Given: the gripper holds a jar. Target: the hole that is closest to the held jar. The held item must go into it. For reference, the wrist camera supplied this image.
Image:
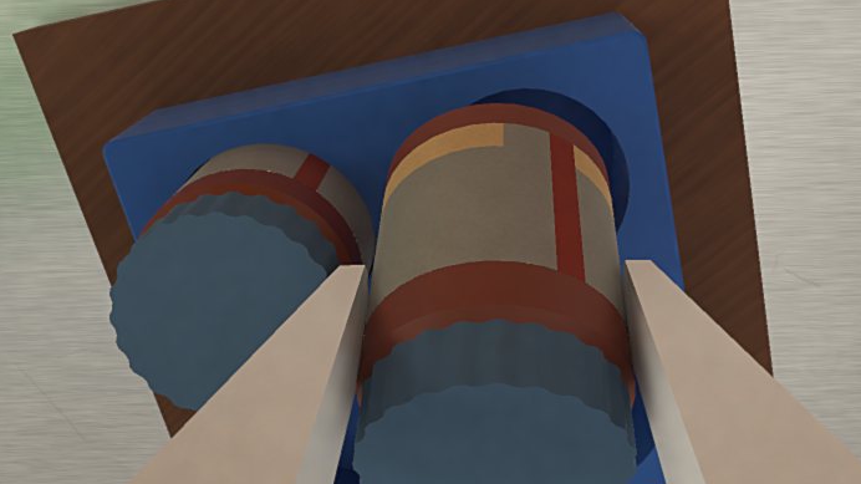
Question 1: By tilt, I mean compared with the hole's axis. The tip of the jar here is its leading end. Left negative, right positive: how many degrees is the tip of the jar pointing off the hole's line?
3°
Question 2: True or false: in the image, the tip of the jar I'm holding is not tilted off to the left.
True
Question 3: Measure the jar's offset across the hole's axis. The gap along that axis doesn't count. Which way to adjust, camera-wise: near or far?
Far.
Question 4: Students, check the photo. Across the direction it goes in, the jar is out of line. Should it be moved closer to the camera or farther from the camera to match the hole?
Farther
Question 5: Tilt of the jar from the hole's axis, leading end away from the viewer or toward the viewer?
Toward
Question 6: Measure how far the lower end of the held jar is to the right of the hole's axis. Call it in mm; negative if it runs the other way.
-6.2
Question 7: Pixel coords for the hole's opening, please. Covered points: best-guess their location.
[525, 191]
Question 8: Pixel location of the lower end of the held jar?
[497, 188]
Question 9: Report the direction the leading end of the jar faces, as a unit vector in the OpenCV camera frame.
[0.01, -0.67, 0.74]
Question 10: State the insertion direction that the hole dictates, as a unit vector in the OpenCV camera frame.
[-0.01, -0.34, 0.94]
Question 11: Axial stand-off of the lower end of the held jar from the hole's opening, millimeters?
15.0 mm
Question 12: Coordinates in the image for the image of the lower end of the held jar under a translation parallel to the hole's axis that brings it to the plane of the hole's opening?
[496, 167]
